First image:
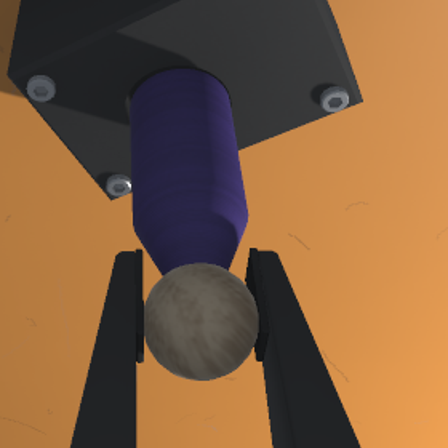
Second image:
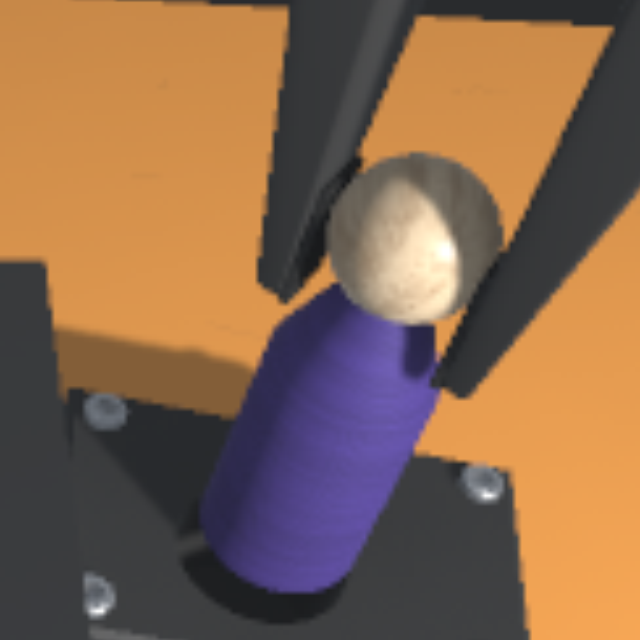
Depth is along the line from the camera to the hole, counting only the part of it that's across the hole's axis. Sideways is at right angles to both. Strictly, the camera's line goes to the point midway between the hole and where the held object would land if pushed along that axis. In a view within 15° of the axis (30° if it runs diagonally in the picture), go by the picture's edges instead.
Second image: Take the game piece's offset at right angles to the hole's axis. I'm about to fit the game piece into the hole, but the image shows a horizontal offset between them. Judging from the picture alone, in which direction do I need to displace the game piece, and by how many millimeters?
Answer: Left, 1 mm.

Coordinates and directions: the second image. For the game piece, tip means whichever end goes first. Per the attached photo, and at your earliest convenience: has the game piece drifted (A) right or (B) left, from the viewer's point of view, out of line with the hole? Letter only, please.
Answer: A

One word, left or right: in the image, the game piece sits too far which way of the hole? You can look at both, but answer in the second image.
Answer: right

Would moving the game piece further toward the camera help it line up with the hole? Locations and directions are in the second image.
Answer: Yes

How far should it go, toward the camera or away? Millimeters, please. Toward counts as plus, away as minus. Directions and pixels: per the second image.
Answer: +3 mm

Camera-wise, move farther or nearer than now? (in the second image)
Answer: Nearer
